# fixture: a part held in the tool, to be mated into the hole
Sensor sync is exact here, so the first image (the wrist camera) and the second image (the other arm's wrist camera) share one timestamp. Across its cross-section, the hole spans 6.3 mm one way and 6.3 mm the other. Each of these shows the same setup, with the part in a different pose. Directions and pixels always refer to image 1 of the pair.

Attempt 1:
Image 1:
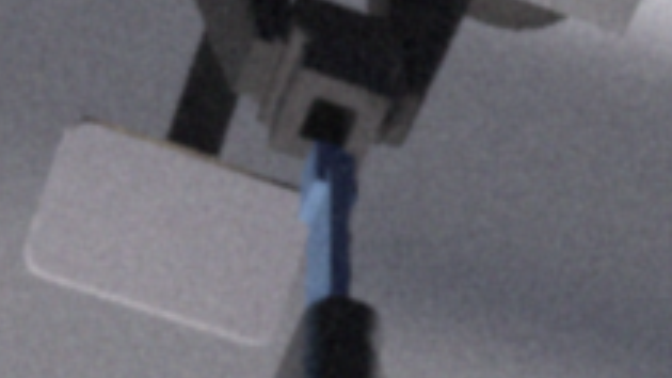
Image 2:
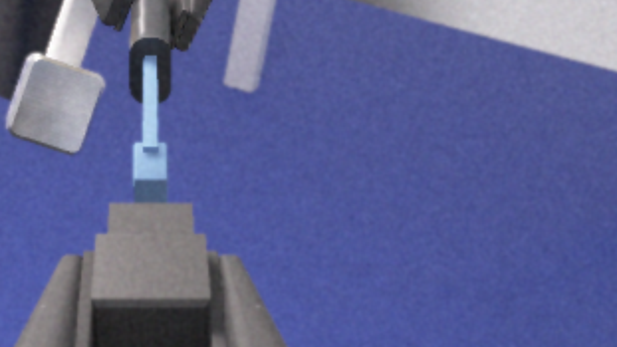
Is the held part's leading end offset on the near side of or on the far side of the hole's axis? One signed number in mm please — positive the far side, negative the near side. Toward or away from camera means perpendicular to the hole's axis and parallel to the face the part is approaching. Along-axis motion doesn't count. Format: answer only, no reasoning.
-0.2
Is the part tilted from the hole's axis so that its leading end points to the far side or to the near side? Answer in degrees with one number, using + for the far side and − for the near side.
-0.2
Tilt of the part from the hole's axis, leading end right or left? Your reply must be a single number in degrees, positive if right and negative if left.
0.1
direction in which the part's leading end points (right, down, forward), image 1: [-0.01, -0.45, 0.89]
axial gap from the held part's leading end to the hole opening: 11.8 mm

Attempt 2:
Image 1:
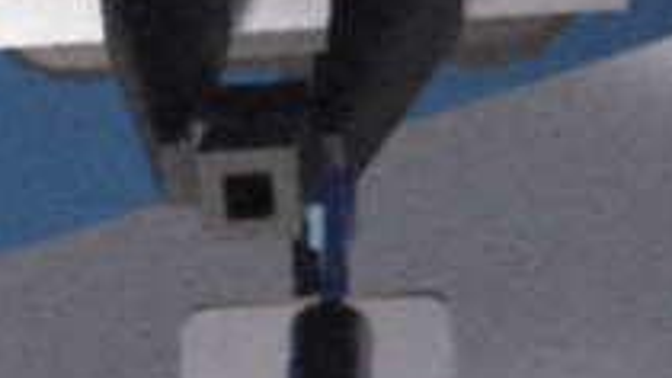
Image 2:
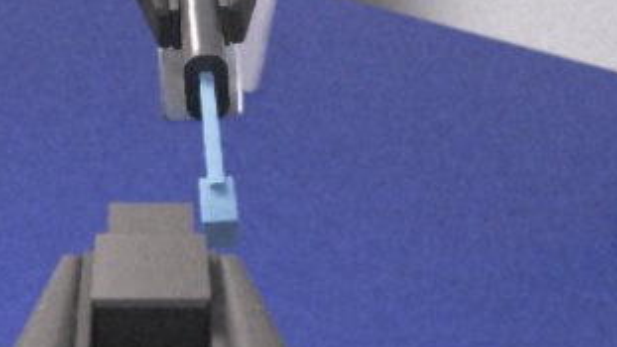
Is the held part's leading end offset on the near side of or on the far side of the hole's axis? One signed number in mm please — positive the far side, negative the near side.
-3.2
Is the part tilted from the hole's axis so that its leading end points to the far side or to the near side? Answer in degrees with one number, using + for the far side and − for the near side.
-3.7
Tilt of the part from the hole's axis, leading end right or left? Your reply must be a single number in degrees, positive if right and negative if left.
-0.3
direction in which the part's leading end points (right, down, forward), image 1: [0.00, -0.41, 0.91]
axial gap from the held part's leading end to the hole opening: 2.5 mm
